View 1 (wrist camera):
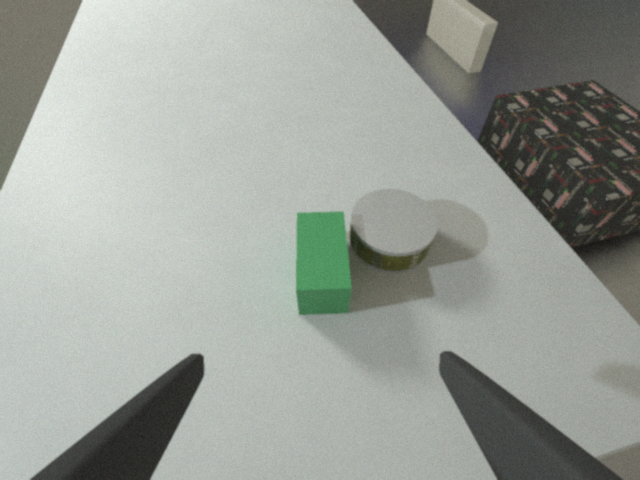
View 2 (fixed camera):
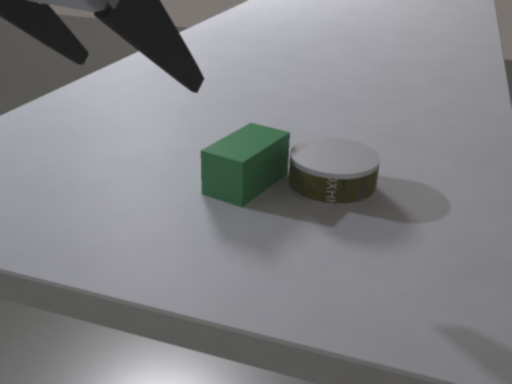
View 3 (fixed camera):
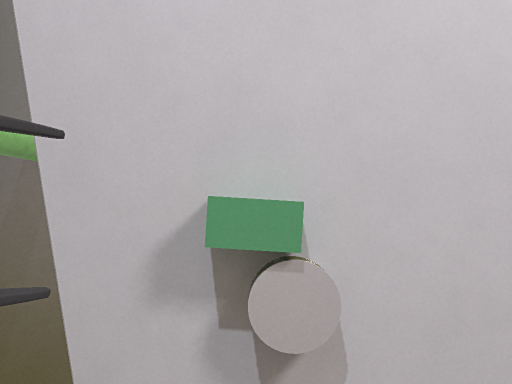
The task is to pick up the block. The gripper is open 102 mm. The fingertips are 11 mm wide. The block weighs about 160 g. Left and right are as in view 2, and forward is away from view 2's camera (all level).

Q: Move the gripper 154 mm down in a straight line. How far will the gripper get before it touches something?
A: About 140 mm
